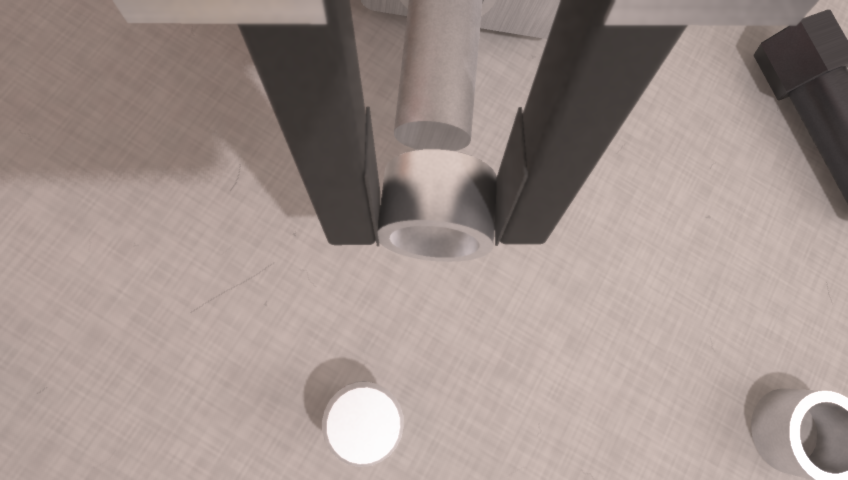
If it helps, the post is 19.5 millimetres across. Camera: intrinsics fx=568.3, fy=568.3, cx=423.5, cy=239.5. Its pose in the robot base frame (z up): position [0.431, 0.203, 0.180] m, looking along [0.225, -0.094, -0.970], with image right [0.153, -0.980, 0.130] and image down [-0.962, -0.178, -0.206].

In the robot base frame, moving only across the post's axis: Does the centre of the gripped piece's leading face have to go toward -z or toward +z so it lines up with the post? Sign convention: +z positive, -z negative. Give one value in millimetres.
-4

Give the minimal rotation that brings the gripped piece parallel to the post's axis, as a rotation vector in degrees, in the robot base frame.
[0, -7, 1]

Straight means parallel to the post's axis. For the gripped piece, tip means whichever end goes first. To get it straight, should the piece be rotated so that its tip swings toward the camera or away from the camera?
Toward the camera

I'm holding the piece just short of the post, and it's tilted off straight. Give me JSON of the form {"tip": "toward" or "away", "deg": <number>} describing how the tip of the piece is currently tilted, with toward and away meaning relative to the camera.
{"tip": "away", "deg": 8}

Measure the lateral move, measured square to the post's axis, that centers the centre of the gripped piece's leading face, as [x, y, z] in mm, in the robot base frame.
[-0.2, 2.6, -3.7]

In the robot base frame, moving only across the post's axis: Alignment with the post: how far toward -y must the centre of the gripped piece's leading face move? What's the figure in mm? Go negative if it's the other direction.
-3

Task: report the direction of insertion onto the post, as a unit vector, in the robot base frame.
[1.00, 0.06, 0.00]

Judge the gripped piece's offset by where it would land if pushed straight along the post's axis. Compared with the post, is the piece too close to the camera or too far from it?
Too close

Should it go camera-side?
No.
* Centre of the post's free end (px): (432, 137)
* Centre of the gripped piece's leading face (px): (440, 176)
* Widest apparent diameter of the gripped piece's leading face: 112 px
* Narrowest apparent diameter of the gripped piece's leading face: 51 px
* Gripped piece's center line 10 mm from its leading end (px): (437, 214)
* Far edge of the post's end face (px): (431, 152)
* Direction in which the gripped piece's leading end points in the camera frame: [0.10, -0.93, 0.34]
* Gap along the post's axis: 11 mm
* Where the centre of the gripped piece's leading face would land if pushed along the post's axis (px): (444, 133)
